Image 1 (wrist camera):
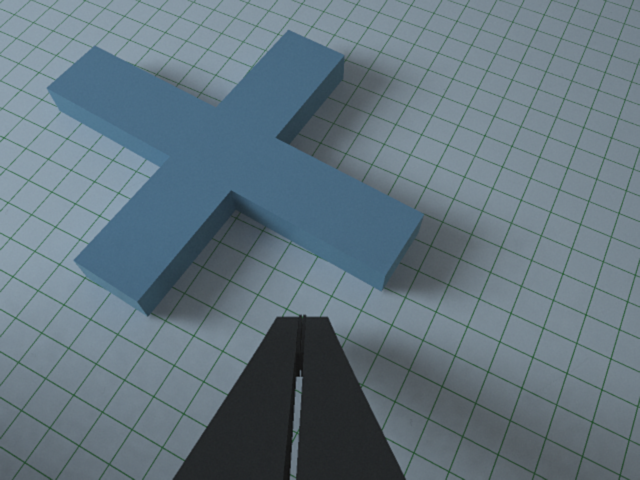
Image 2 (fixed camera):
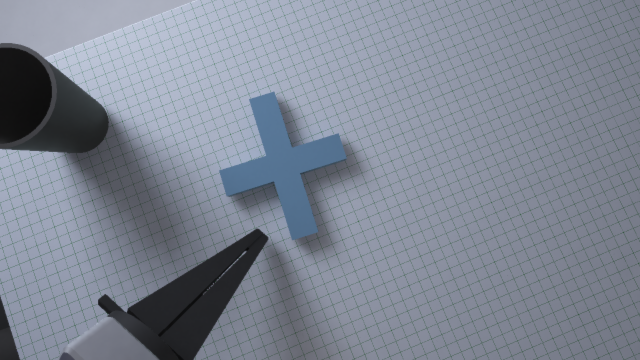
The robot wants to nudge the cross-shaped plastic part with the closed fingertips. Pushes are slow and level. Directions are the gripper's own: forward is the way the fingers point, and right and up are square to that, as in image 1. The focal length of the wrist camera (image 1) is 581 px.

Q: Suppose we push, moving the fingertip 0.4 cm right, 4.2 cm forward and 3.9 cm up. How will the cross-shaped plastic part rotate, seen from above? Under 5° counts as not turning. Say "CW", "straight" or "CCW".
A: CCW

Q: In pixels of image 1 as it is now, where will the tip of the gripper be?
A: (316, 166)

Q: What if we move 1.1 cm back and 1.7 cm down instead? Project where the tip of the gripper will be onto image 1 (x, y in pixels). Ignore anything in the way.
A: (302, 396)

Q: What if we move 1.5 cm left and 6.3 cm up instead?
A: (242, 108)
